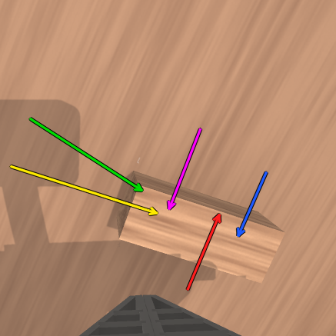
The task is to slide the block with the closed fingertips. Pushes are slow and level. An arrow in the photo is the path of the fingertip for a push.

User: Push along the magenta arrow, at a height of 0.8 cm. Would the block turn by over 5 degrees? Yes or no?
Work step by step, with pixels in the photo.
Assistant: The push goes from [200, 129] to [169, 208].
In the photo, it goes mostly down.
The center of mass is at [194, 224]. Projected to the push's height, it's at [191, 220].
The push's line passes left of the center of mass.
Pushing down, left of the center of mass, turns it counterclockwise.
Answer: Yes
